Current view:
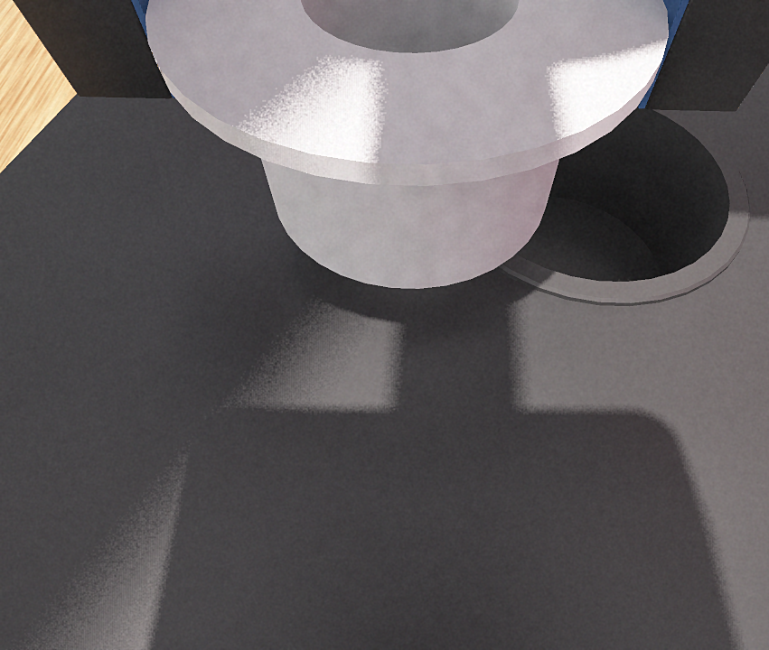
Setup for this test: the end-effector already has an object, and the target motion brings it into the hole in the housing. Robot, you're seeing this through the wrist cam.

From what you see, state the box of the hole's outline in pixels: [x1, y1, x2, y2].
[457, 91, 729, 281]
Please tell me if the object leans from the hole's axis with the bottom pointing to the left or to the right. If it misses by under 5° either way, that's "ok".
ok
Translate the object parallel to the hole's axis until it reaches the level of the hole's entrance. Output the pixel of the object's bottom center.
(411, 212)
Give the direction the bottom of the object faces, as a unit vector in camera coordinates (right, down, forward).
[-0.02, 0.54, 0.84]
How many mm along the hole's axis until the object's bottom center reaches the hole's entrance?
6 mm
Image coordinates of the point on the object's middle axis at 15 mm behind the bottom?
(410, 71)
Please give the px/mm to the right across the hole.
6.9
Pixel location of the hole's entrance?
(591, 173)
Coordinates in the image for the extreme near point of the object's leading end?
(376, 285)
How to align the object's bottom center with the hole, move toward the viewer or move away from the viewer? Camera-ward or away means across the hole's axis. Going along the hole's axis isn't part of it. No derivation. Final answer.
away
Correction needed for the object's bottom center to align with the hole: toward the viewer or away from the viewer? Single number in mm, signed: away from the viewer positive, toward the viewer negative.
13
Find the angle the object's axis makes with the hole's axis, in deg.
0
